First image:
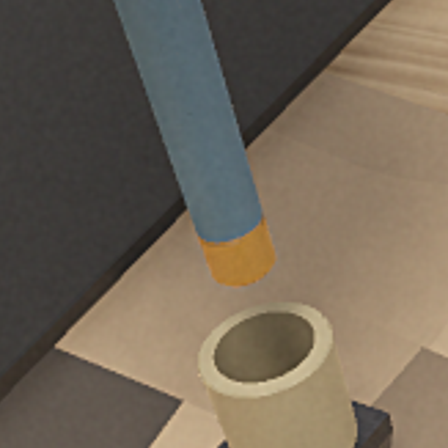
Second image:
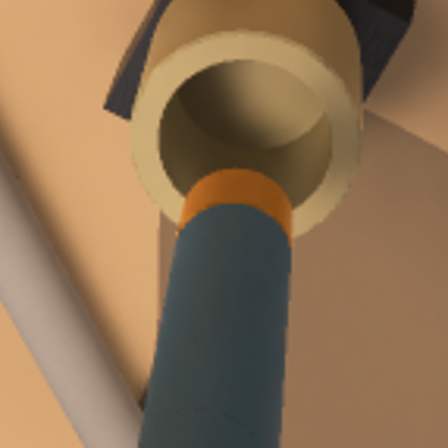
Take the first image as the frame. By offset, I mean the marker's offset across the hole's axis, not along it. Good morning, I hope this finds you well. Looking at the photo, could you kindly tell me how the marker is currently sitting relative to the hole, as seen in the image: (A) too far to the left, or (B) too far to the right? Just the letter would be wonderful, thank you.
B
